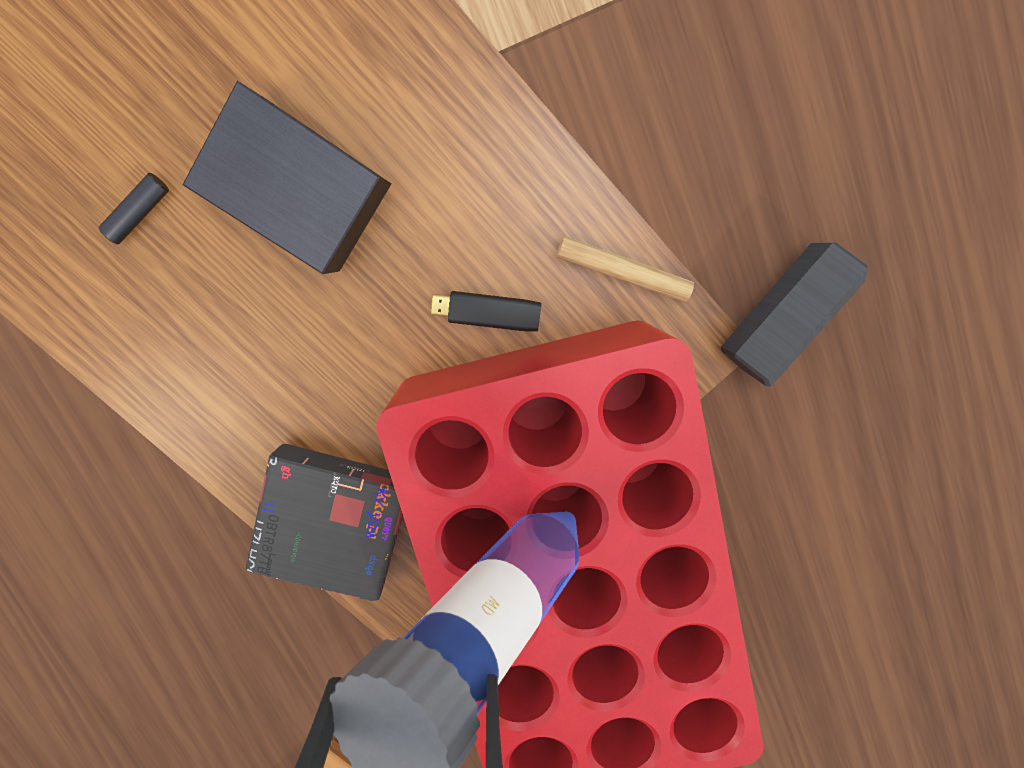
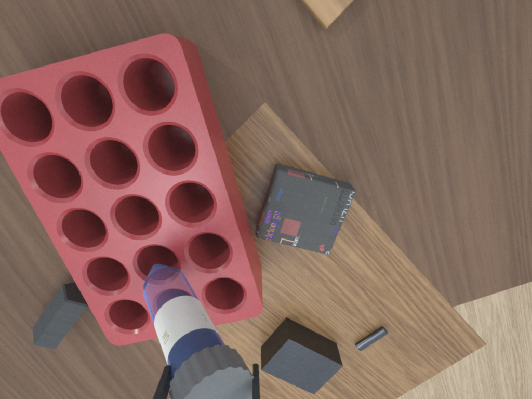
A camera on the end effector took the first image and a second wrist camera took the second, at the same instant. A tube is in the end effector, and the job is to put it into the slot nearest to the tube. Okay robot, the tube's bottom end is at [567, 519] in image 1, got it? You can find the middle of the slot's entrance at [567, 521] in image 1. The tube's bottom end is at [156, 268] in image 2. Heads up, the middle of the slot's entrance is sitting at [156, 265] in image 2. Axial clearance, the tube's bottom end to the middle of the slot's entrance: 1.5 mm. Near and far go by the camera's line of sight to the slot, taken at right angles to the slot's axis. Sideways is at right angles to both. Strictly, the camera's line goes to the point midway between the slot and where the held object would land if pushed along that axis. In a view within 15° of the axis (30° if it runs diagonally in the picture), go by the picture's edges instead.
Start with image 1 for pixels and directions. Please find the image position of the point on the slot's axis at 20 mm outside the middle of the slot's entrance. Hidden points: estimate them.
[574, 549]

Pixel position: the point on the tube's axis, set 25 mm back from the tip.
[539, 554]

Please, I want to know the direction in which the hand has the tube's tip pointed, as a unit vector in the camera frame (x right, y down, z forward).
[0.43, -0.24, 0.87]

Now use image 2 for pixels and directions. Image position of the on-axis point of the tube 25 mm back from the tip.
[166, 289]

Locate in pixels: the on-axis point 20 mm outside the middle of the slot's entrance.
[147, 285]

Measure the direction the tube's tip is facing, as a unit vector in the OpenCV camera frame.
[-0.49, -0.31, 0.82]

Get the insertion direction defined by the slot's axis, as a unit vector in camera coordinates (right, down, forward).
[-0.03, -0.39, 0.92]

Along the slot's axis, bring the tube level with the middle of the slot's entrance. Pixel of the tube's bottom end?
[157, 266]

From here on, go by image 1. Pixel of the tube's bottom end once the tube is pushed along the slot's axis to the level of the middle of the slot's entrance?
[567, 517]

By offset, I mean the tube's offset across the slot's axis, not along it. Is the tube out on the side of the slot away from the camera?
No

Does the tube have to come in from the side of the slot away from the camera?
No

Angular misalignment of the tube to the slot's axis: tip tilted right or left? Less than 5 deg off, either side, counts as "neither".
right

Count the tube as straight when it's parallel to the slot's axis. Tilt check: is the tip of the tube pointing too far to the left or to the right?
right

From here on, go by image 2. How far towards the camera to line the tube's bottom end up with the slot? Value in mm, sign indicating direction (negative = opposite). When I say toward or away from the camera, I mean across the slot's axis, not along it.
1

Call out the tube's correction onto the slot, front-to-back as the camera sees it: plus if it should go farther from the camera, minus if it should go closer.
-1 mm

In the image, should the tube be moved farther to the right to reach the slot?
No
